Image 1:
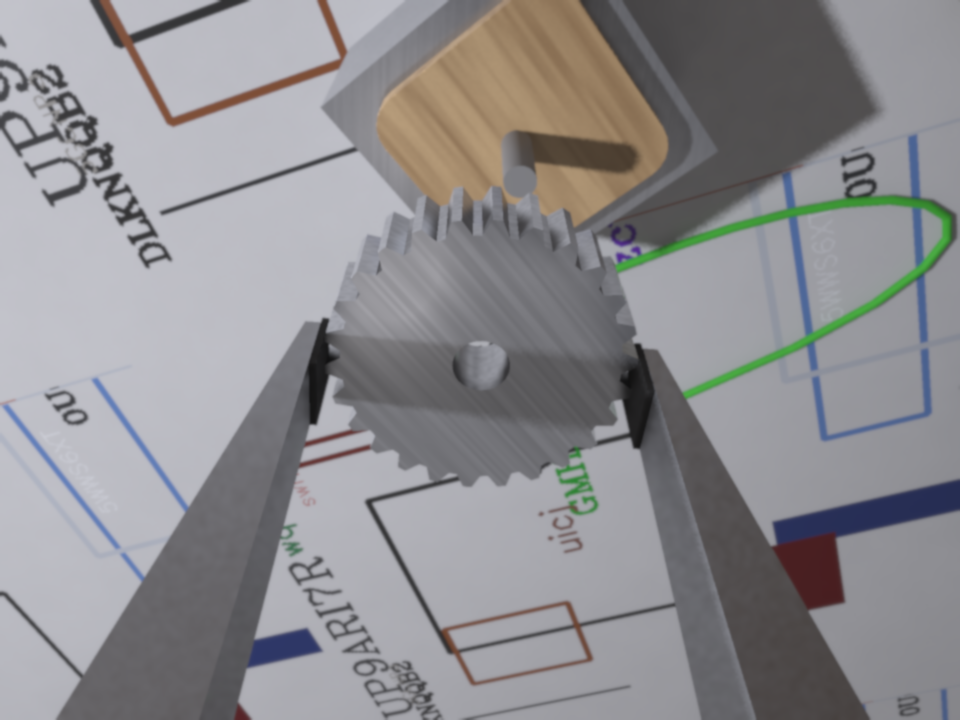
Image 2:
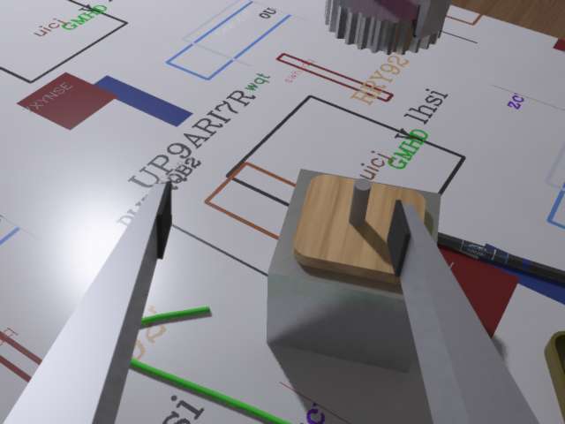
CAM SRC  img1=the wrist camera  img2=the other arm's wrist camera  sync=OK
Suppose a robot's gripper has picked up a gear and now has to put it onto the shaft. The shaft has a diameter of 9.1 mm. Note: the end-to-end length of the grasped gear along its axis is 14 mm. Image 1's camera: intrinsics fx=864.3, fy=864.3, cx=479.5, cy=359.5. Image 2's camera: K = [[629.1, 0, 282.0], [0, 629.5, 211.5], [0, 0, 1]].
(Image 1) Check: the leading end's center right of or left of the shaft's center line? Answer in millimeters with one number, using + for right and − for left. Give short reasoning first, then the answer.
Leading end at [481, 323], shaft at [520, 182]
Gap along the axis ≈ 85.8 mm
Pushed straight on, it lands at [480, 153]
Its miss has a component of 37.9 px left
Scale that way ≈ 3.78 px/mm
Offset = 37.9 / 3.78 = 10.0 mm
So: -10.0
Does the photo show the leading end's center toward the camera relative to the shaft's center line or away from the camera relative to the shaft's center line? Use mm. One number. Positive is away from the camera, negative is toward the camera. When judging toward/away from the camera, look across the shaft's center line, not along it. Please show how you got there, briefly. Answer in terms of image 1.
Image 1: leading end at [481, 323], shaft at [520, 182]
Image 2: leading end at [382, 23], shaft at [362, 184]
Let g be the gap along the axis, d the offset away from image 1's camera, and s the offset to the right in image 1
s ≈ -10.0 mm
In image 1 it looks 24.0 mm out along the axis: 0.38 g + 0.92 d + 0.05 s = 24.0
In image 2 it looks 71.3 mm out along the axis: 0.73 g - 0.56 d - 0.4 s = 71.3
Solving: g = 85.5 mm, d = -8.7 mm
So: -8.7
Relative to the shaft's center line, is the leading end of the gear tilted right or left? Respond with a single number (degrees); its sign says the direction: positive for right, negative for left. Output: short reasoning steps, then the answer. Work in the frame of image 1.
Leading end at [481, 323]
10 mm back along its center line: [481, 352]
If it were straight, that would be at [481, 354]
The difference has a component of 0.2 px right
At about 5.87 px/mm, that's 0.2 / 5.87 = 0.0 mm
Its tail end leans asin(0.0 / 10) = 0° that way
So: 0
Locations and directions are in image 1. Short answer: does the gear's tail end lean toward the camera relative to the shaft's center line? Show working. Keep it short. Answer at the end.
Leading end at [481, 323]
10 mm back along its center line: [481, 352]
If it were straight, that would be at [481, 354]
The difference has a component of 1.7 px toward the camera
At about 4.92 px/mm, that's 1.7 / 4.92 = 0.3 mm
Its tail end leans asin(0.3 / 10) = 2° that way, so its leading end points away from the camera
So: yes
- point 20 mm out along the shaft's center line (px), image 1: [523, 212]
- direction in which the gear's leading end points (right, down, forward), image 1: [0.00, -0.52, 0.85]
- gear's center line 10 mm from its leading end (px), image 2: [386, 2]
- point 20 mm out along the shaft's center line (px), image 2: [367, 155]
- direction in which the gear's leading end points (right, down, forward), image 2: [-0.06, 0.70, 0.71]
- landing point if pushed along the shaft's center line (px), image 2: [359, 167]
